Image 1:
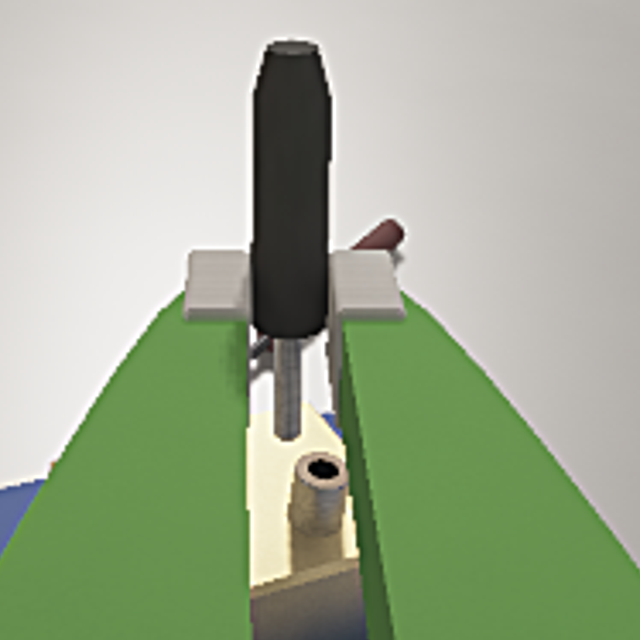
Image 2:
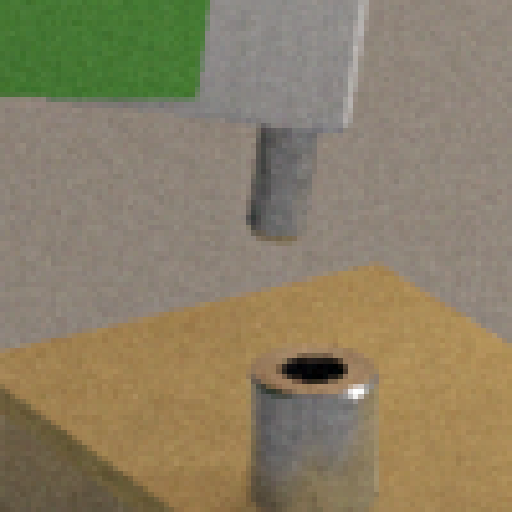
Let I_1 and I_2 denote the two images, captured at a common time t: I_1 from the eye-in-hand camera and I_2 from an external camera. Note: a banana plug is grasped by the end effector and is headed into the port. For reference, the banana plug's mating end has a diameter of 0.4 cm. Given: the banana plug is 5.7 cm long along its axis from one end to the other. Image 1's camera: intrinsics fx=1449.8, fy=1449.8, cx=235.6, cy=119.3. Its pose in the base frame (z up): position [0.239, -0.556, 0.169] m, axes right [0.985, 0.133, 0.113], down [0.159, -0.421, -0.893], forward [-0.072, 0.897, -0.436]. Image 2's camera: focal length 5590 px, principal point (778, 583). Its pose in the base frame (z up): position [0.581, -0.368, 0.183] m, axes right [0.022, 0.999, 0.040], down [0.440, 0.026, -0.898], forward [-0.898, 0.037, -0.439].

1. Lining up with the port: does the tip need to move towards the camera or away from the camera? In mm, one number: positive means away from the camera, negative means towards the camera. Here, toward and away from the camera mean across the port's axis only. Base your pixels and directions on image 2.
-6
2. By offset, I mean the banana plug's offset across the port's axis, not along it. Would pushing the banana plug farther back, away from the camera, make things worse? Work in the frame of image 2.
Yes
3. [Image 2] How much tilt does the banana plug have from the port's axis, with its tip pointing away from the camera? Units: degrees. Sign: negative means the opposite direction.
-7
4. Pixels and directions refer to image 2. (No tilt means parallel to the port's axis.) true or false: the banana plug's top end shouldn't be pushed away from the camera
true
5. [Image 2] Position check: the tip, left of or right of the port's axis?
Left
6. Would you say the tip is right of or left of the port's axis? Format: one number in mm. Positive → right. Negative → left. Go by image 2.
-3
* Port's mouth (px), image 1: (323, 469)
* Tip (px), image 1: (287, 437)
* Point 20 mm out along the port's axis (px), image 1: (343, 357)
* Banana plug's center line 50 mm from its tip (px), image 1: (291, 101)
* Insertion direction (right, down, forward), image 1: [-0.11, 0.89, 0.44]
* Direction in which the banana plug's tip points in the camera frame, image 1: [0.00, 0.95, 0.31]
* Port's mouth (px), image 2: (313, 369)
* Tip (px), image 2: (274, 236)
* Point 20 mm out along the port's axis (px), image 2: (314, 84)
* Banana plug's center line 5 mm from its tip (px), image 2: (284, 163)
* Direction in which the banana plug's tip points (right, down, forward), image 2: [-0.16, 0.94, 0.31]
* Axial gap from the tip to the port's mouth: 7 mm
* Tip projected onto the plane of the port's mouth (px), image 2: (274, 332)
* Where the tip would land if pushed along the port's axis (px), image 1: (281, 475)
